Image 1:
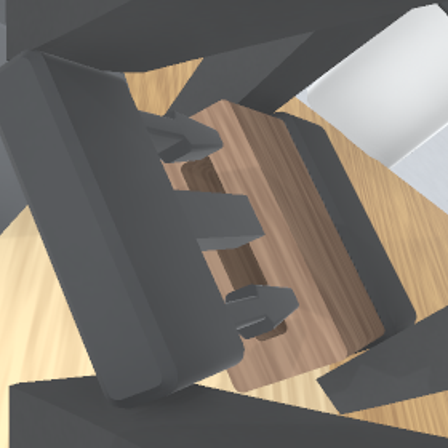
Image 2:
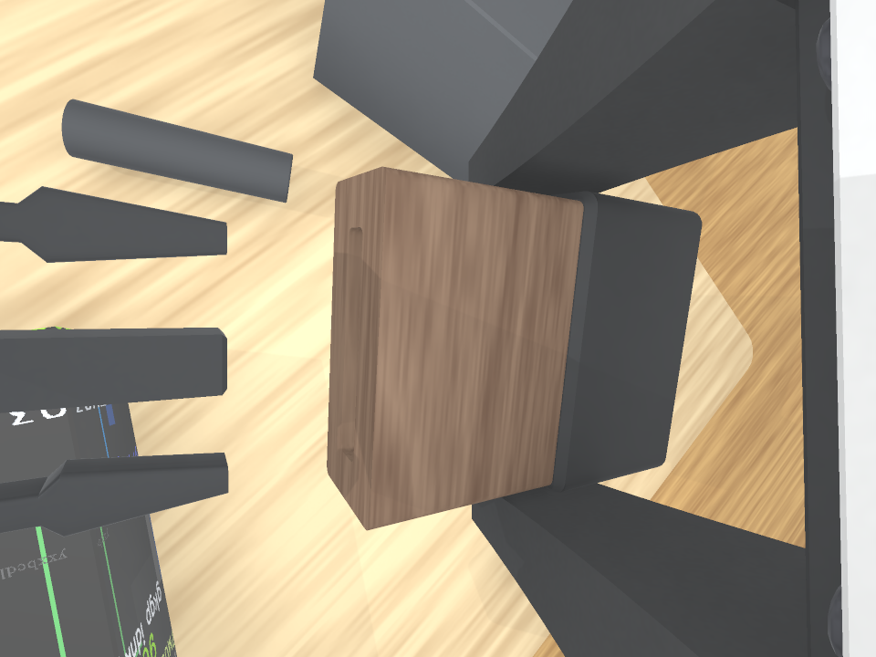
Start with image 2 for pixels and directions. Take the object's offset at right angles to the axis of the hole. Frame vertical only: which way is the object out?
Toward the bottom
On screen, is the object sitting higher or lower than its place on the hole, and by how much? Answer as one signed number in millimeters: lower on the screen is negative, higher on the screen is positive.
-1.0 mm
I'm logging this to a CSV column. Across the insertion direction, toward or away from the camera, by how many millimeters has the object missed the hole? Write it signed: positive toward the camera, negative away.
7.7
